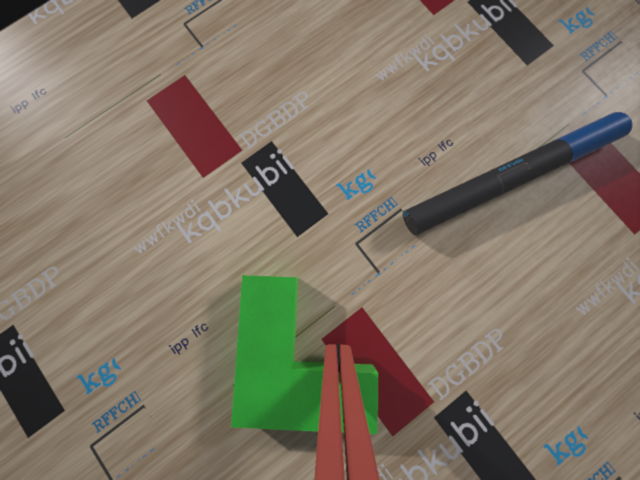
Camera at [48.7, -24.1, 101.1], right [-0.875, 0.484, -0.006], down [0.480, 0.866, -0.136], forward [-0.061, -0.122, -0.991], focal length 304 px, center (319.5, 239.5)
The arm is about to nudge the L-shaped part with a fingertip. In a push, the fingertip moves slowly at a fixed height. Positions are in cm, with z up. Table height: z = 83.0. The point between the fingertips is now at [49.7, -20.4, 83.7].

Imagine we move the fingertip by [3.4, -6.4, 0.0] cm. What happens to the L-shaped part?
It slides, and turns counterclockwise by about 35° (seen from above).
